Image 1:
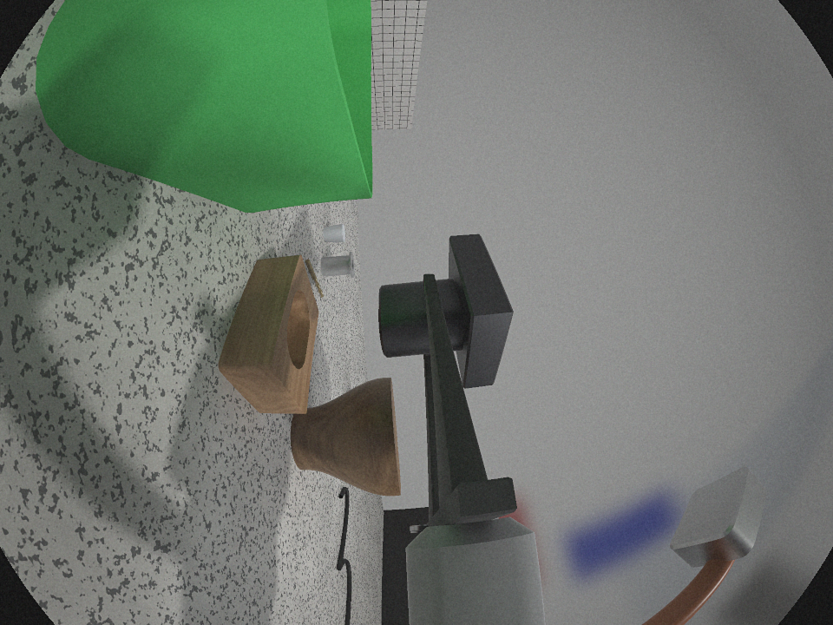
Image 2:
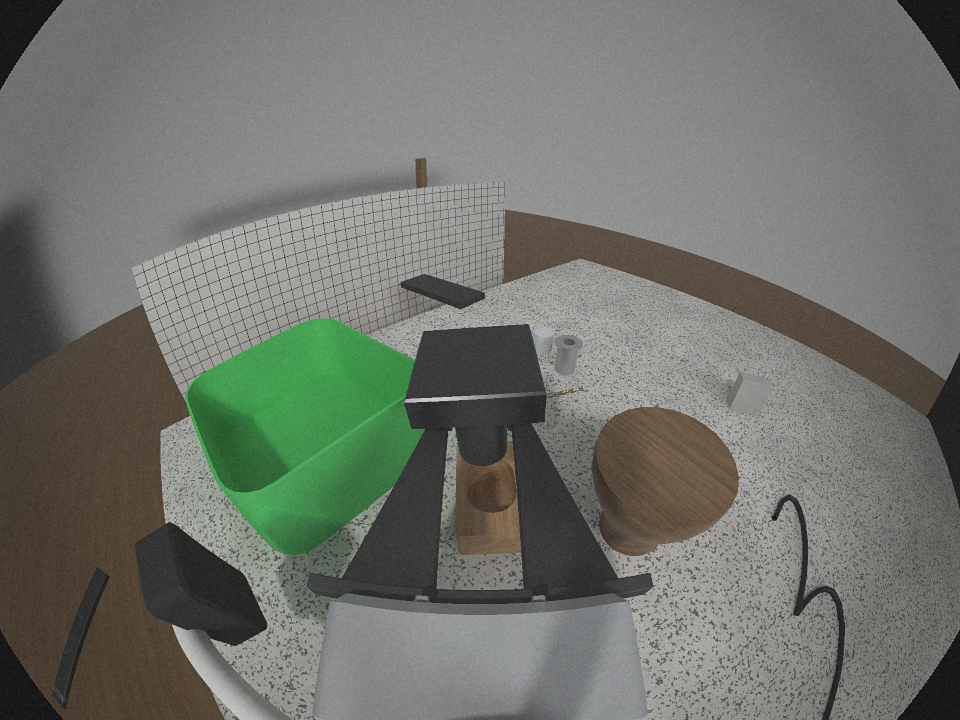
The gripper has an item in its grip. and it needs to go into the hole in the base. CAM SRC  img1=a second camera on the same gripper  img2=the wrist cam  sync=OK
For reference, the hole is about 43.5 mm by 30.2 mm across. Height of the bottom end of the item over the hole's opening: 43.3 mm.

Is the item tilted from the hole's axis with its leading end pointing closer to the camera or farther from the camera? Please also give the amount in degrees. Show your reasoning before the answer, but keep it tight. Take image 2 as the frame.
If it were straight, the item would be seen about 44° from end-on
It's seen about 42° from end-on
Its back end leans 44 - 42 = 2° closer to the camera, so its leading end points farther from the camera
Answer: Farther, 2°
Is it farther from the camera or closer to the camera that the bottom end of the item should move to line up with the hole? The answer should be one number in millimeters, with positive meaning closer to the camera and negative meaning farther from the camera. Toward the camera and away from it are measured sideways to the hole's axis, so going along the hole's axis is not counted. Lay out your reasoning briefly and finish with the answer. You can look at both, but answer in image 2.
Image 2: leading end at [483, 439], hole at [491, 483]
Image 1: leading end at [382, 320], hole at [299, 328]
Let g be the gap along the axis, d the offset away from image 2's camera, and s the offset to the right in image 2
s ≈ -5.0 mm
In image 2 it looks 23.2 mm out along the axis: 0.59 g + 0.81 d + 0.02 s = 23.2
In image 1 it looks 39.3 mm out along the axis: 0.95 g + 0.22 d + 0.23 s = 39.3
Solving: g = 43.2 mm, d = -2.7 mm
Answer: -2.7
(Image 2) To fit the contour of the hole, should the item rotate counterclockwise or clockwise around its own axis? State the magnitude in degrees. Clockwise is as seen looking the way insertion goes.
Counterclockwise, 2°
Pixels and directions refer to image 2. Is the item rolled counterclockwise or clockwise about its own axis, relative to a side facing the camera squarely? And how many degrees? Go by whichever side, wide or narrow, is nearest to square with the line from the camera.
Clockwise, 4°
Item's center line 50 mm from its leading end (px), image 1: [485, 310]
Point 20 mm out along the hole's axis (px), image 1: [336, 326]
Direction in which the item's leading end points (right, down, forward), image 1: [-1.00, 0.10, 0.00]
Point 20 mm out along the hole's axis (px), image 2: [491, 463]
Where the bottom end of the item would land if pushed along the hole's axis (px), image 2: [482, 486]
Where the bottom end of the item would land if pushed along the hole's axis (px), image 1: [295, 325]
